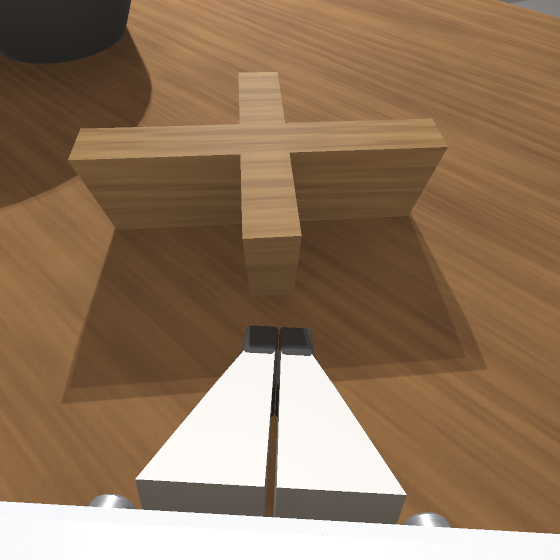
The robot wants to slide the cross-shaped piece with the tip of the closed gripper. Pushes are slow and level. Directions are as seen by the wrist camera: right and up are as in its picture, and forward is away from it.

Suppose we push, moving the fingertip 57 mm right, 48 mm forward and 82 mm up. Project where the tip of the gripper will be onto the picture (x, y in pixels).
(404, 137)

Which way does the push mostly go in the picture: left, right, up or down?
up

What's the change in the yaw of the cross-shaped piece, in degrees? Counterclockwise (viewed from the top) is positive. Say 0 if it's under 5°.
34

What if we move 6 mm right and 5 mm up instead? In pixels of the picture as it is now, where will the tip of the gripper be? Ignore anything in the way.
(298, 323)

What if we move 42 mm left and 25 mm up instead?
(133, 254)

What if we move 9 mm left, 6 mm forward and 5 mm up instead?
(250, 322)

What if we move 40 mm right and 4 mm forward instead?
(410, 338)
